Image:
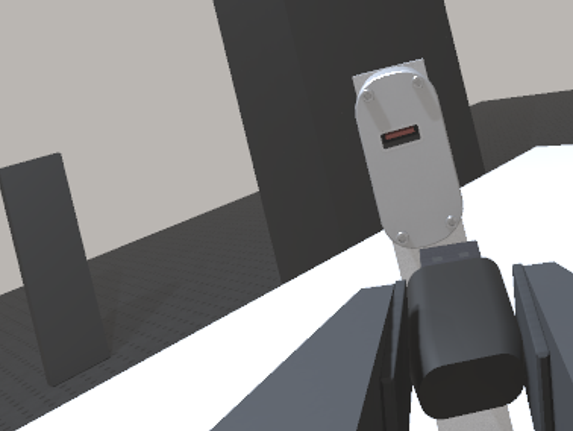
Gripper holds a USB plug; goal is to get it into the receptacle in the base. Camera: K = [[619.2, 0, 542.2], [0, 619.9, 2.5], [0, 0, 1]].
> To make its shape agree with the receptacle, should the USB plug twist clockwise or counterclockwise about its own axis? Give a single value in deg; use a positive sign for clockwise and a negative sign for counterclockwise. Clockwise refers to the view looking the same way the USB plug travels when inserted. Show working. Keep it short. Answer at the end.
Across its tip, its midline runs from (419, 258) to (477, 249)
Matched to the receptacle, that would run from (420, 263) to (476, 245)
So it's rolled about 9° clockwise
=> -9
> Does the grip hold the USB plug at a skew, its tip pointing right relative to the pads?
No
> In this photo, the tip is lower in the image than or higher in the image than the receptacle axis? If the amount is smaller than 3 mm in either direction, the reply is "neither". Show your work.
Tip at (449, 254), receptacle at (400, 136)
Gap along the axis ≈ 83.8 mm
Pushed straight in, it lands at (423, 172)
Its miss has a component of 36.9 px toward the bottom of the picture
Scale that way ≈ 2.99 px/mm
Offset = 36.9 / 2.99 = 12.3 mm
=> Lower
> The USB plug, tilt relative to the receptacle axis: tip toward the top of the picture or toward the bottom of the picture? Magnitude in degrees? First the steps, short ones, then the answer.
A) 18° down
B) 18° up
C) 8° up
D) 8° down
Tip at (449, 254)
30 mm back along its center line: (464, 341)
If it were straight, that would be at (467, 315)
The difference has a component of 26.4 px toward the bottom of the picture
At about 6.33 px/mm, that's 26.4 / 6.33 = 4.2 mm
Its back end leans asin(4.2 / 30) = 8° that way, so its tip points toward the top of the picture
=> C
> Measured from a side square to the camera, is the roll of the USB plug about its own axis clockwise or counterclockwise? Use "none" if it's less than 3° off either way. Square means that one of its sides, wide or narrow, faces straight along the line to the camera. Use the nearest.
Clockwise
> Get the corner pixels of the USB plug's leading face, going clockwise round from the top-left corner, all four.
(419, 248), (476, 239), (478, 259), (420, 269)
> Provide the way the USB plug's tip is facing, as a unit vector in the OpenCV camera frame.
[-0.23, -0.08, 0.97]
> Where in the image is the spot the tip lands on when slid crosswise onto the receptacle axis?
(411, 196)
